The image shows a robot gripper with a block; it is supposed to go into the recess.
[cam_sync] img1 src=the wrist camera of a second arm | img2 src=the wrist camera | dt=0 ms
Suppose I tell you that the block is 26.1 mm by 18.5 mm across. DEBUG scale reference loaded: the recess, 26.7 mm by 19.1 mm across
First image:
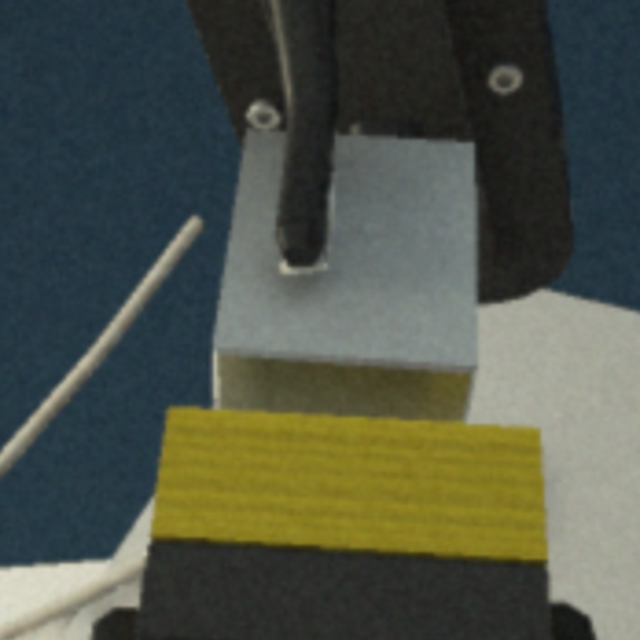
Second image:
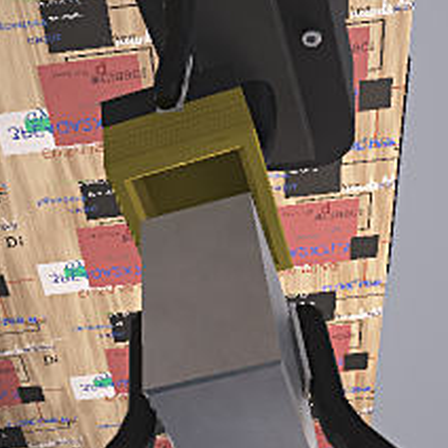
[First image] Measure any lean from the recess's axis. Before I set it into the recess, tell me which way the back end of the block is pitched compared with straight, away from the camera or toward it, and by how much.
Away from the camera by 3°
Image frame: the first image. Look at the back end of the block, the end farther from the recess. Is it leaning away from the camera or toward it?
Away
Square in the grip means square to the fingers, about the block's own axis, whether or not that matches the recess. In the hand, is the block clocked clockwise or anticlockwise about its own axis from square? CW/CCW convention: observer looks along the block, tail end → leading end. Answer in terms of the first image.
Anticlockwise
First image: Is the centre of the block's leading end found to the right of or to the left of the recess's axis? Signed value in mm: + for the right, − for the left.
-1
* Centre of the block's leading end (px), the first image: [339, 417]
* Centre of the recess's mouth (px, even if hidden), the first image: [348, 489]
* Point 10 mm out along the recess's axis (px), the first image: [352, 406]
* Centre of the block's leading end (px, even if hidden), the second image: [216, 260]
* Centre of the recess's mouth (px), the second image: [204, 224]
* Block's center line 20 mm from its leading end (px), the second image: [227, 353]
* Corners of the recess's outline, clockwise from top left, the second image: [131, 183], [239, 152], [272, 261], [174, 288]
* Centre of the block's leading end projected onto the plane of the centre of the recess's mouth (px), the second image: [209, 228]
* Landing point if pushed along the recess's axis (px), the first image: [335, 485]
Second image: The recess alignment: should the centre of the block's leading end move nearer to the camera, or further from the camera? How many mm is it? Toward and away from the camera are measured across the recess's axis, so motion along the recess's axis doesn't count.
1 mm nearer
